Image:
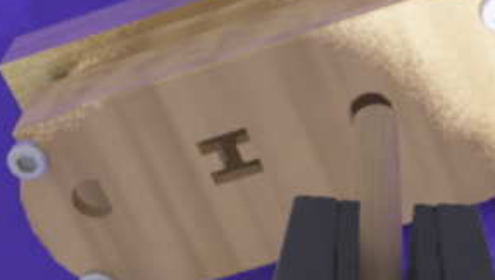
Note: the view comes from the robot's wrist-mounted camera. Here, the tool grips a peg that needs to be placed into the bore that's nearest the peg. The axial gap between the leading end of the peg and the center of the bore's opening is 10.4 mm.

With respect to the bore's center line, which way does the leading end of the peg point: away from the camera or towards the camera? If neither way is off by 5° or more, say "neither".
towards

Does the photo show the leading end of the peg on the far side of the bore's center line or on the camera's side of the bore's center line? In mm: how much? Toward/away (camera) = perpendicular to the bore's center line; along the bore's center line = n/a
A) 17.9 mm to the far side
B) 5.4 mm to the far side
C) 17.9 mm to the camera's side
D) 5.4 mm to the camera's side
D
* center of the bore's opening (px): [371, 113]
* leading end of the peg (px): [376, 115]
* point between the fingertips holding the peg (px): [381, 264]
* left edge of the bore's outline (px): [350, 113]
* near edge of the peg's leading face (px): [376, 104]
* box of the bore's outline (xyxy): [350, 94, 393, 132]
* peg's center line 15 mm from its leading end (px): [377, 200]
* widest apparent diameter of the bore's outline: 43 px
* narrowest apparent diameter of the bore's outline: 38 px
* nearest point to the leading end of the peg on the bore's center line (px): [371, 149]
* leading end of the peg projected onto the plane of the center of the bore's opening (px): [376, 81]
